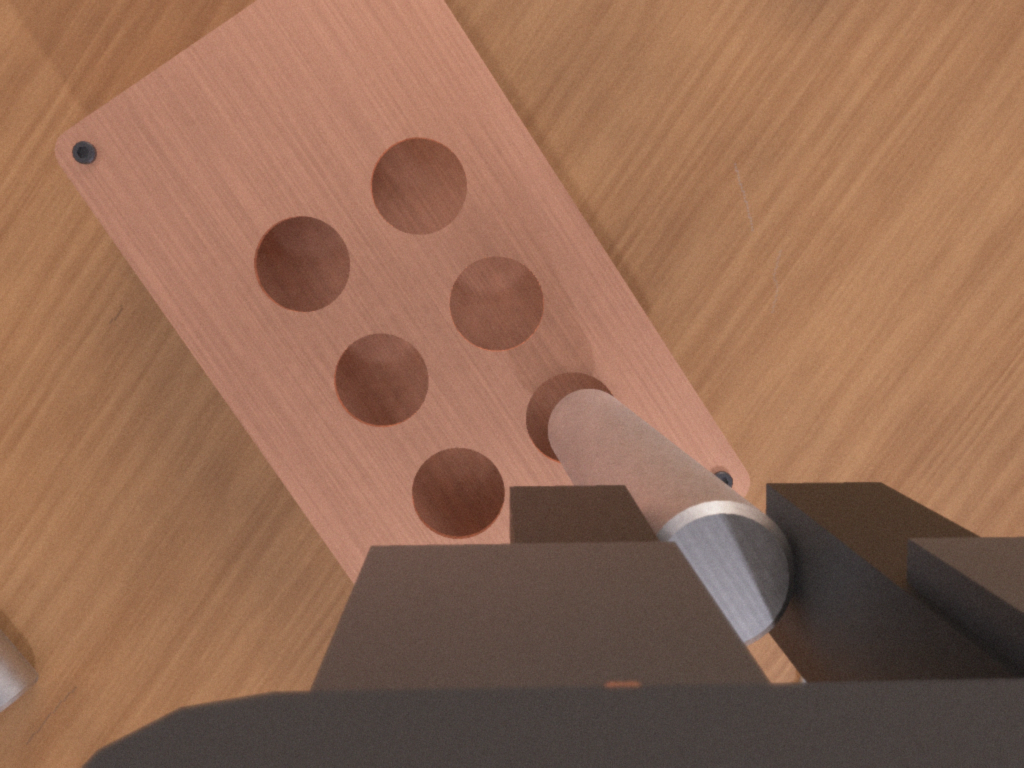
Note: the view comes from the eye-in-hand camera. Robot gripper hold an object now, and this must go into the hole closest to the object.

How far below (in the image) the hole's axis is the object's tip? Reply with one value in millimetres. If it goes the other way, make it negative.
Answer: 0.4
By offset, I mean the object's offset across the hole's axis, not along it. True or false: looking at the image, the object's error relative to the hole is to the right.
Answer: True
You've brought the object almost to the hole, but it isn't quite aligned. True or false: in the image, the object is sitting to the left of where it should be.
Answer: False
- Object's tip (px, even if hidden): [587, 428]
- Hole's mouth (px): [572, 418]
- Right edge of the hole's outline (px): [619, 418]
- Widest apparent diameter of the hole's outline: 94 px
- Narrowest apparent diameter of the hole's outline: 92 px
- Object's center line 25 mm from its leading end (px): [609, 452]
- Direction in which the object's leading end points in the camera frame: [-0.07, -0.11, 0.99]
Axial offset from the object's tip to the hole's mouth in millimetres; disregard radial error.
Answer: Hard to tell from nearly end-on: probably 0 to 16 mm. A side view would settle it.
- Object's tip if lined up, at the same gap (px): [576, 426]
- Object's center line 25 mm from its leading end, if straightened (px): [602, 452]
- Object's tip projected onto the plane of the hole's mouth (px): [582, 420]
